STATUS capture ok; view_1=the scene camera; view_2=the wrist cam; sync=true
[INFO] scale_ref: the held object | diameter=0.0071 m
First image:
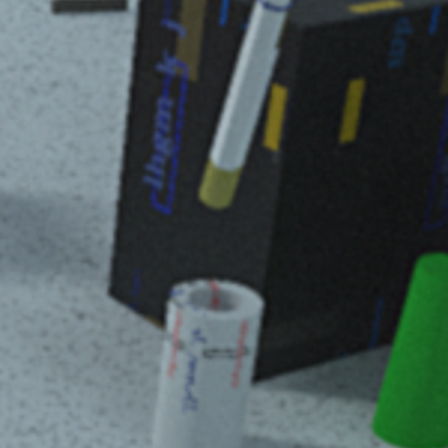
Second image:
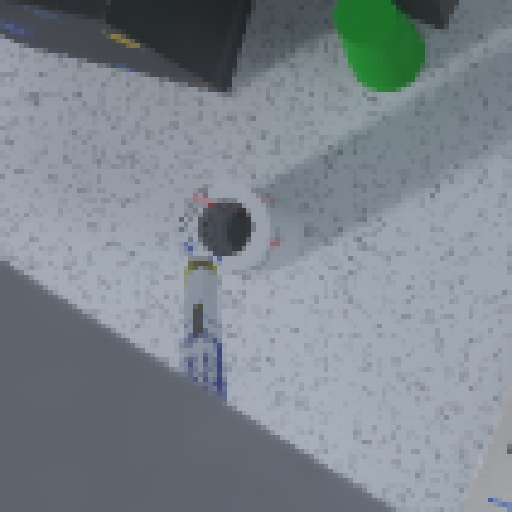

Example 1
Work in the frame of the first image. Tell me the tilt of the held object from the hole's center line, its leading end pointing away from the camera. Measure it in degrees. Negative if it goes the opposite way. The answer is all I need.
18
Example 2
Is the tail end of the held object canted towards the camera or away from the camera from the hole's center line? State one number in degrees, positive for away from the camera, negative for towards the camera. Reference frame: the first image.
-18
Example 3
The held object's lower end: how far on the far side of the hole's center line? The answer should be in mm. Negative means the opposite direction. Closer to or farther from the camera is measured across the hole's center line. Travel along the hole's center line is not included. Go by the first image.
-10.1
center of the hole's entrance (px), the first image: (216, 299)
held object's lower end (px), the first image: (214, 200)
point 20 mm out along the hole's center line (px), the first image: (227, 220)
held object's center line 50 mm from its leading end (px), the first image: (271, 12)
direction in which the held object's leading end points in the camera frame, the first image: [-0.10, 0.63, 0.77]
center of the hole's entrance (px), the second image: (224, 228)
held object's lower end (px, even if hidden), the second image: (201, 273)
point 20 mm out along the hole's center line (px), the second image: (201, 224)
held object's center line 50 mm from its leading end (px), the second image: (202, 333)
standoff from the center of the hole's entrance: 28.6 mm
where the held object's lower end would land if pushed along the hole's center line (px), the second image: (234, 272)
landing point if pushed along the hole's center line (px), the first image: (199, 315)
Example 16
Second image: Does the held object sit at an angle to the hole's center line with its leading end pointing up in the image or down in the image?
up
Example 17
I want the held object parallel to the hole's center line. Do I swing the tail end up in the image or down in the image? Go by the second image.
up
